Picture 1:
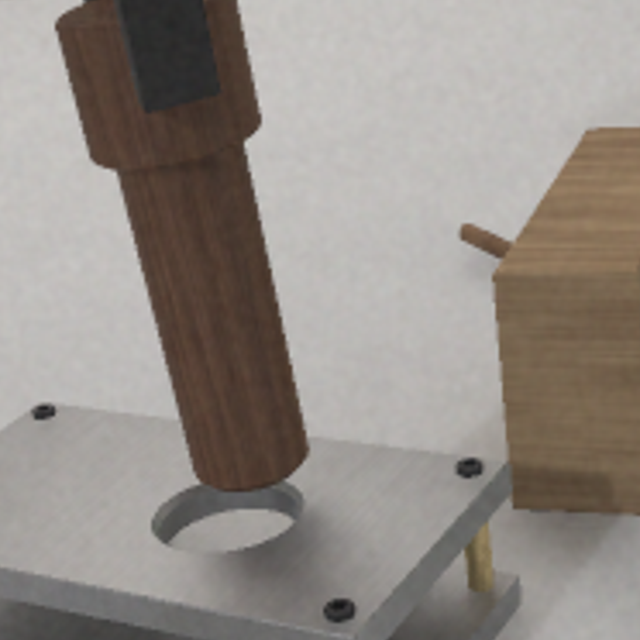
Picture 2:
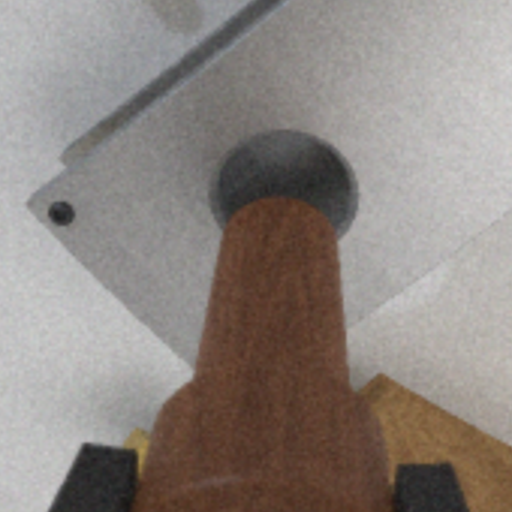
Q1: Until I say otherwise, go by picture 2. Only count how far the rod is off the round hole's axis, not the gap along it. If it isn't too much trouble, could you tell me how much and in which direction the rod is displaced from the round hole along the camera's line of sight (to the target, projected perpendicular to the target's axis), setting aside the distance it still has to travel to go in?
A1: 6.2 mm away from the camera

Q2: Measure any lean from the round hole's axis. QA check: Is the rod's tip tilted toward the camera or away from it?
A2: The tip is tilted 2.6° away from the camera.

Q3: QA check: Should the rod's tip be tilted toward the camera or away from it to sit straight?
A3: The tip should be tilted 2.6° toward the camera.

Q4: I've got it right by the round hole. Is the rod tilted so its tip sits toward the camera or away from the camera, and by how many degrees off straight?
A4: Tip away from the camera, 2.6°
